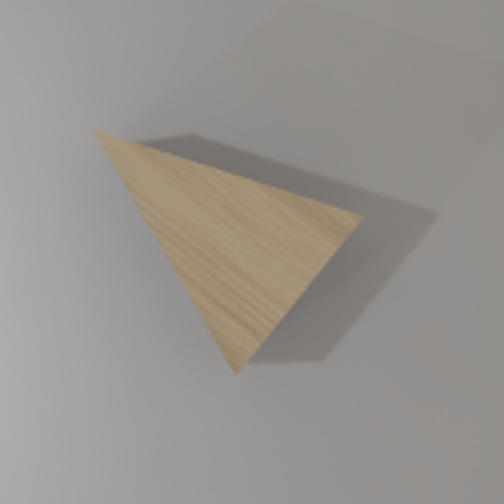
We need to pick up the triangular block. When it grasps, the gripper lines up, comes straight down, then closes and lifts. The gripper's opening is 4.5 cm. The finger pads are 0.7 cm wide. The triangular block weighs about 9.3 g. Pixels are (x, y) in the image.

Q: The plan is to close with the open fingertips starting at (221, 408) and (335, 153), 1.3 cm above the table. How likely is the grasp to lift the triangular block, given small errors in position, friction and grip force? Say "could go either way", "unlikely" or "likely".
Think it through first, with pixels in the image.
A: Way in: clear.
The fingers overlap it by 1.1 cm from their tips.
Width at the pads: 2.9 cm
Once gripped, the pads press on it head-on.
Weight: about 9.3 g
Center of mass: (228, 242), 1.1 cm horizontally from the middle of where it's gripped
The pads can hold that.
Answer: likely
